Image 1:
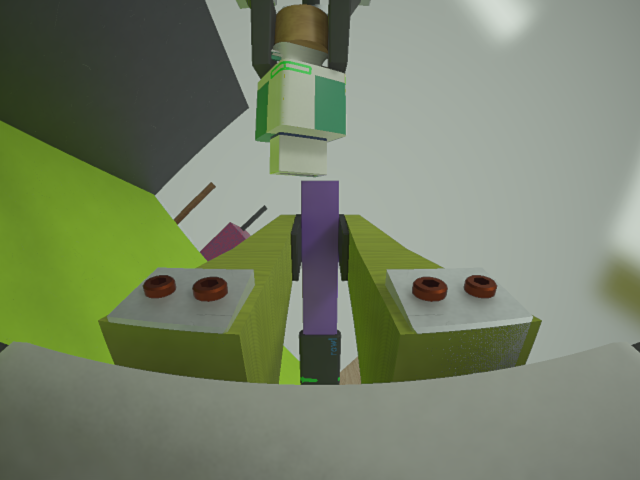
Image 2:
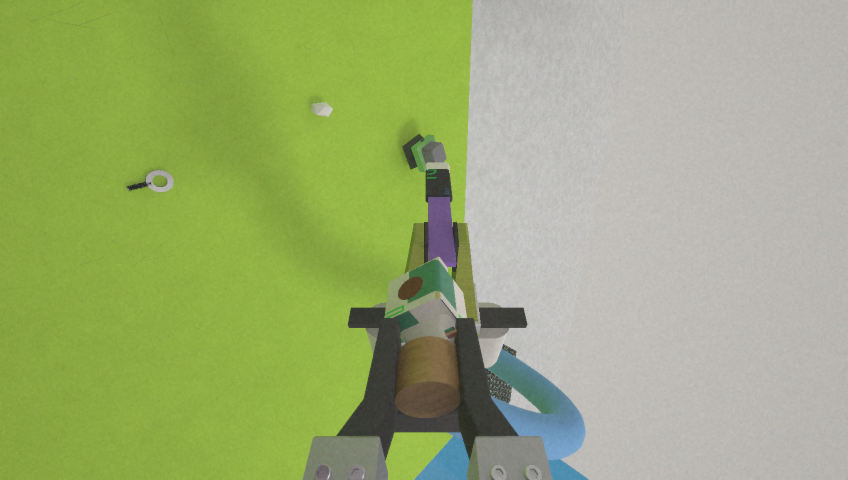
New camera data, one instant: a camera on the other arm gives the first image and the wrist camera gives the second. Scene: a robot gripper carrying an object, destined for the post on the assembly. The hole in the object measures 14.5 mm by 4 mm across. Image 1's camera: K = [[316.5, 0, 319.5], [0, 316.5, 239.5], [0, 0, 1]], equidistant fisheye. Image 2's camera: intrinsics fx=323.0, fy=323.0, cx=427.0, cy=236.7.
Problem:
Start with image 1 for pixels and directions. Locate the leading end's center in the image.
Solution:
(298, 174)
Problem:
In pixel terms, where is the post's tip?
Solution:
(319, 180)
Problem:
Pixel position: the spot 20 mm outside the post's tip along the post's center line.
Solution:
(319, 125)
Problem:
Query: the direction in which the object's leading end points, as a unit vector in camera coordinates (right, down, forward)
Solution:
[-0.01, 1.00, 0.08]
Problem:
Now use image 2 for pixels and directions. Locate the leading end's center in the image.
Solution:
(426, 270)
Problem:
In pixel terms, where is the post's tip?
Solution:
(442, 264)
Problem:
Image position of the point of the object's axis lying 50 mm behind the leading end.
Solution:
(427, 359)
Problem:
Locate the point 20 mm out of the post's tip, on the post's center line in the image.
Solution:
(443, 296)
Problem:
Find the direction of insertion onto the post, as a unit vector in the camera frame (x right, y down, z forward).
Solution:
[0.00, -0.63, 0.78]
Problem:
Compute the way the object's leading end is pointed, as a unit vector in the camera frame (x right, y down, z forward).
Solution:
[-0.01, -0.54, 0.84]
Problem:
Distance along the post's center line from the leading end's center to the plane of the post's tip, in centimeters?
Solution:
0.20 cm
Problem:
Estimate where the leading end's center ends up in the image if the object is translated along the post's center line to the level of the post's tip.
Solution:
(426, 267)
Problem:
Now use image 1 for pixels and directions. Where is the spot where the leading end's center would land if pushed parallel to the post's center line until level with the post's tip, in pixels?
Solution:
(298, 180)
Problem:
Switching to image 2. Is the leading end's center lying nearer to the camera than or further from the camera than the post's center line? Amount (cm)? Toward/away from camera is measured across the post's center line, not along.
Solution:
Further, 0.16 cm
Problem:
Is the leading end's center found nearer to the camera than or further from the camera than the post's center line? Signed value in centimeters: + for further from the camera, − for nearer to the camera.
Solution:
+0.16
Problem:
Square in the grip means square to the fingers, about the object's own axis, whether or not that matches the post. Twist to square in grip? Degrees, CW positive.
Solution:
+31.6°
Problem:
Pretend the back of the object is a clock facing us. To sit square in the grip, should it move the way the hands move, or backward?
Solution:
It should move the way the hands move, 31.6°.
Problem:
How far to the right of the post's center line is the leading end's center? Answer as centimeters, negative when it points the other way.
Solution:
-0.76
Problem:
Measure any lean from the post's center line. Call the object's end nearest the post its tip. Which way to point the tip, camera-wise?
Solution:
Toward the camera.
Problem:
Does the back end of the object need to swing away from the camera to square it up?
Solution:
Yes
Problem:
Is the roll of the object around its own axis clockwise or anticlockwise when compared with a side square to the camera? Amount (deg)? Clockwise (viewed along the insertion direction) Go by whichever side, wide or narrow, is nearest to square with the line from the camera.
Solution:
Anticlockwise, 31.3 degrees
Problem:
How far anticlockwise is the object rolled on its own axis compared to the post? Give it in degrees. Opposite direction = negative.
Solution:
+31.6
